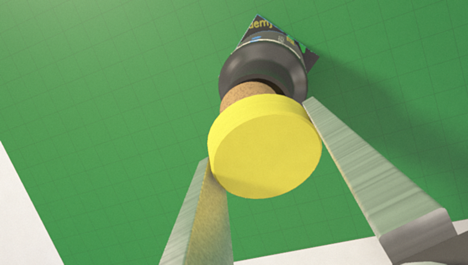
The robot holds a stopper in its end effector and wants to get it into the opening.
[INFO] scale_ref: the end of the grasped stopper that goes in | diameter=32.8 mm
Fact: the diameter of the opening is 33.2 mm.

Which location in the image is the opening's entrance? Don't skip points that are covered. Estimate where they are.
[256, 109]
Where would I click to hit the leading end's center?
[249, 108]
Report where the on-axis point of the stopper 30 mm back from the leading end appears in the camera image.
[262, 146]
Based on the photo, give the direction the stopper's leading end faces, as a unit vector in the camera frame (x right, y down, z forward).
[-0.15, -0.58, 0.80]
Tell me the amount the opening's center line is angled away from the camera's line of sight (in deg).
17 deg
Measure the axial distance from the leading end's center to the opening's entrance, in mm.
13.3 mm
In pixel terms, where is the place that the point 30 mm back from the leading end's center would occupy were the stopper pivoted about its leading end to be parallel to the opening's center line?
[242, 129]
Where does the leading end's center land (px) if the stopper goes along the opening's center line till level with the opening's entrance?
[251, 101]
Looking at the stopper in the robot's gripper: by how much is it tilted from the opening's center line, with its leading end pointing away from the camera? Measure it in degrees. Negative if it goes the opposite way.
-12
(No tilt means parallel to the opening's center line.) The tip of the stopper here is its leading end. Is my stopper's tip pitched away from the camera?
No.
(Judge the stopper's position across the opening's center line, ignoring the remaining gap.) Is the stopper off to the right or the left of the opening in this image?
The left
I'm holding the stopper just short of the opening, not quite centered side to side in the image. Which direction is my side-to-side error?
Leftward.
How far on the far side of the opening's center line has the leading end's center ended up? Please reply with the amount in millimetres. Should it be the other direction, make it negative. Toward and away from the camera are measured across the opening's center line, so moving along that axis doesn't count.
-3.6
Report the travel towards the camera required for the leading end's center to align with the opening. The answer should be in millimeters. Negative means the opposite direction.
-3.6
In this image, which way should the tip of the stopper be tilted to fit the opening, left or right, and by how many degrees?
Right, 19 degrees
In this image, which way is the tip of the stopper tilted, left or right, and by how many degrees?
Left, 19 degrees
